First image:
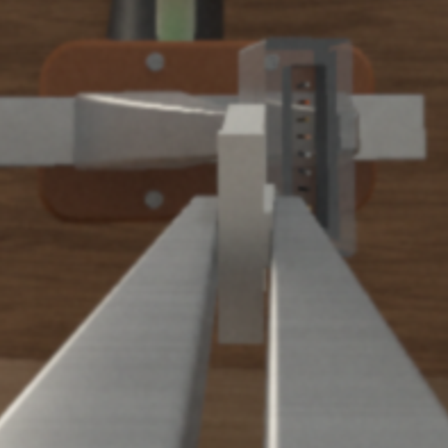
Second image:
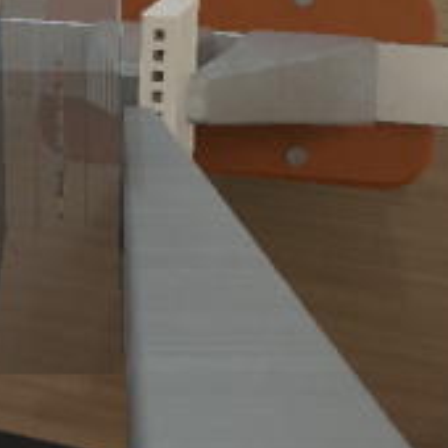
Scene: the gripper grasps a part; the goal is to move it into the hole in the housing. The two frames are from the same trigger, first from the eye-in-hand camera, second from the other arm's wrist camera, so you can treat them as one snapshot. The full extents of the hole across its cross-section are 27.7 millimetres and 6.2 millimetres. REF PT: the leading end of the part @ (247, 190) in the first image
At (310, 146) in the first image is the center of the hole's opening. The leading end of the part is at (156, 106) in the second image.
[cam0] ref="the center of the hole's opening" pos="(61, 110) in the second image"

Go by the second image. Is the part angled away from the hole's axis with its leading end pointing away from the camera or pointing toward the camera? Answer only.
toward
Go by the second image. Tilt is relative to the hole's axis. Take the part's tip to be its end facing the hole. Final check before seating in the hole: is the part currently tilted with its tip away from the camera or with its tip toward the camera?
It is tilted with its tip 13.7° toward the camera.
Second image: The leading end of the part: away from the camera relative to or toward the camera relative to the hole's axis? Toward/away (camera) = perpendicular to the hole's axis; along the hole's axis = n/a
away
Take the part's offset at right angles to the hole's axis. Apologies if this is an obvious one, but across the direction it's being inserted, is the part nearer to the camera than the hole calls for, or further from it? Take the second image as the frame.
further
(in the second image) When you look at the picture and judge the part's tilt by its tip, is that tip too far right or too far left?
The tip is too far left.
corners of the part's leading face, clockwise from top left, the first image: (229, 104), (265, 104), (265, 276), (229, 275)
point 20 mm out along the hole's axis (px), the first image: (339, 149)
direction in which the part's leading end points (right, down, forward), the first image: [0.01, -0.08, 1.00]
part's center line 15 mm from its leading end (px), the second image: (171, 87)
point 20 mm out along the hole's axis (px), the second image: (66, 51)
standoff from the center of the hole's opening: 14.2 mm
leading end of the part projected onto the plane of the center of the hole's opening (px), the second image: (160, 153)
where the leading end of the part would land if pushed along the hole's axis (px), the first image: (233, 185)
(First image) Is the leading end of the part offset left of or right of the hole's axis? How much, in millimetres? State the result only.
13.2 mm left
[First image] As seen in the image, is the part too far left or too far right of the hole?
Too far left
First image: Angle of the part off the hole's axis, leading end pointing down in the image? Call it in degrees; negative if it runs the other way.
-13.4
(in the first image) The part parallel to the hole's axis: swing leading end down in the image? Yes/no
yes
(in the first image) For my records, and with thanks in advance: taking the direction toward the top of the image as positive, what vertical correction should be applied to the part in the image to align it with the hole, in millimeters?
+6.4 mm
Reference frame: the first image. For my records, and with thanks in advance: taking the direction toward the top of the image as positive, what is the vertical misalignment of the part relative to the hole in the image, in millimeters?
-6.4 mm
